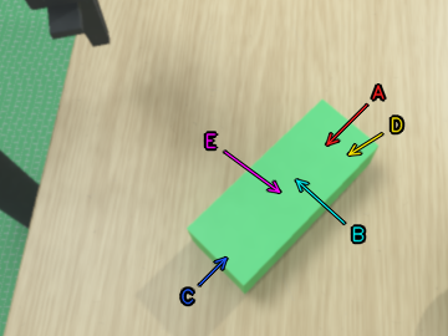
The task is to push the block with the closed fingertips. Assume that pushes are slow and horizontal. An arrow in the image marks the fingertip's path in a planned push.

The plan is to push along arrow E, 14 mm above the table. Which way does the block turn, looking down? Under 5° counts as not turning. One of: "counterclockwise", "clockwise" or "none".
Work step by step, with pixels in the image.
The push goes from [224, 151] to [279, 191].
In the image, it goes mostly right.
The center of mass is at [284, 193].
The push's line passes through the center of mass.
Pushing right, through the center of mass, slides it with almost no turn.
Answer: none
